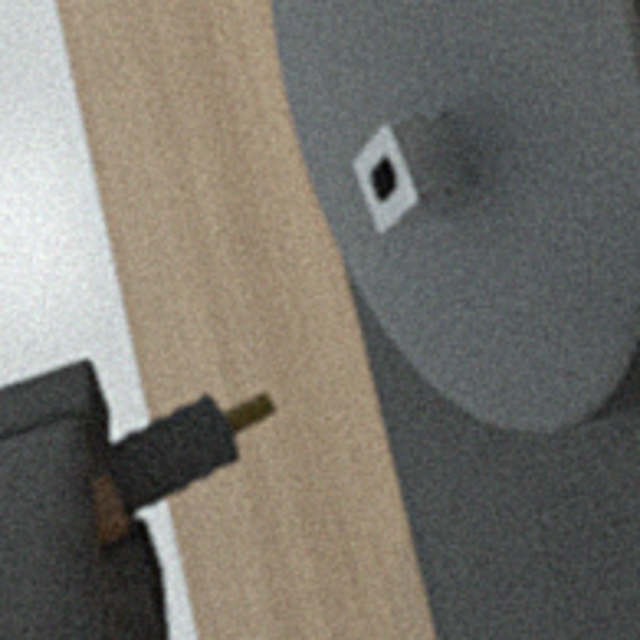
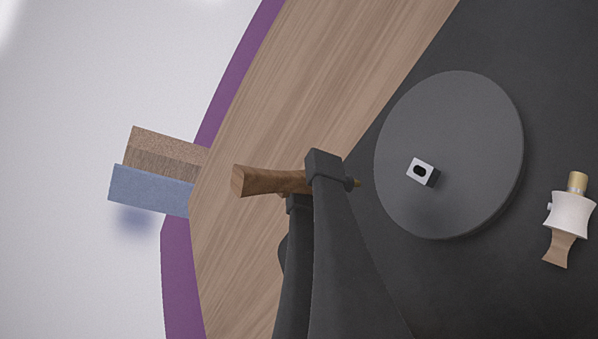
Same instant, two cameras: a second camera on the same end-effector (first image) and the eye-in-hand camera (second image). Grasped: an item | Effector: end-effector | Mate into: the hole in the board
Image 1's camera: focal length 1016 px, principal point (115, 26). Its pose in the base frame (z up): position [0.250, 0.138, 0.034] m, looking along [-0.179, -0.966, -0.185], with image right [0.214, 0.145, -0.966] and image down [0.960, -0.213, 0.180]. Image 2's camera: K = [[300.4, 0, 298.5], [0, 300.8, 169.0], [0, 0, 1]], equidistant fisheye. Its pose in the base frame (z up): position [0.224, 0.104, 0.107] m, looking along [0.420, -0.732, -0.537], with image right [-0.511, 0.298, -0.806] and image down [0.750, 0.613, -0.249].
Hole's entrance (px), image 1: (383, 179)
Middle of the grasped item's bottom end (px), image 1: (264, 405)
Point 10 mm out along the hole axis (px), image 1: (307, 197)
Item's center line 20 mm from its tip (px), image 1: (125, 477)
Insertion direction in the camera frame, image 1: [0.97, -0.18, 0.18]
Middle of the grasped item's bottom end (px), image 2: (356, 182)
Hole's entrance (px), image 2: (419, 170)
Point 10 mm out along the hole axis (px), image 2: (408, 165)
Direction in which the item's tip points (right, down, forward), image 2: [0.83, 0.04, 0.56]
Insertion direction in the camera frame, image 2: [0.81, 0.25, 0.54]
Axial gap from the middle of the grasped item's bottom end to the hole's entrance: 17.7 mm
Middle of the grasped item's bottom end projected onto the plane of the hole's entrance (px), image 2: (378, 189)
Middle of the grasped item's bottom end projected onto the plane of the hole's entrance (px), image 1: (392, 371)
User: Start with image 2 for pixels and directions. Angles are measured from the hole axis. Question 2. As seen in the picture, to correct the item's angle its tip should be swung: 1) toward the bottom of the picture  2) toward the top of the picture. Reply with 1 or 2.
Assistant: 1
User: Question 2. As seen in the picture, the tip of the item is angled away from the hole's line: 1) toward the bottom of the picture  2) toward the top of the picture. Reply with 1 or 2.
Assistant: 2
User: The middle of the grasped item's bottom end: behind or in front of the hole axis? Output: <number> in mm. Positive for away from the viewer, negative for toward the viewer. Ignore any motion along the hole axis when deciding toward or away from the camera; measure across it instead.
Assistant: 21.7
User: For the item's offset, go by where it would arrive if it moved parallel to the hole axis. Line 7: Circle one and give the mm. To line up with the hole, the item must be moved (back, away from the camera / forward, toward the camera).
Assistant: Forward, toward the camera, 21.7 mm
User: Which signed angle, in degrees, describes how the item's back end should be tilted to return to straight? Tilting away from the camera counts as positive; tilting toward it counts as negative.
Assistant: +3°
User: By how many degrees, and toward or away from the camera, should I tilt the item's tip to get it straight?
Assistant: 3 degrees, toward the camera.
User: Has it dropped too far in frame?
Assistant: Yes
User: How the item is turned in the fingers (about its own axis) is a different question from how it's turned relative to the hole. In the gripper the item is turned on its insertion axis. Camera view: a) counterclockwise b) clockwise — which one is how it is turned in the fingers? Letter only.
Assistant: a
